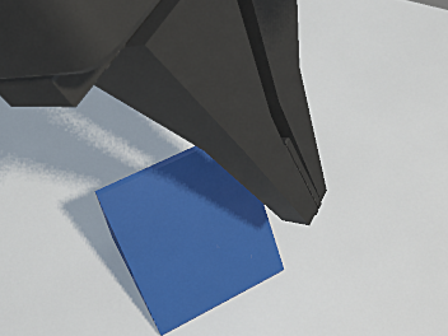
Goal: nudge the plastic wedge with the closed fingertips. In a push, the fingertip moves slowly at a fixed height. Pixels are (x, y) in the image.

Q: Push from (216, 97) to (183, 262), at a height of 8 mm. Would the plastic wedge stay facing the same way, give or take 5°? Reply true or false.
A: false
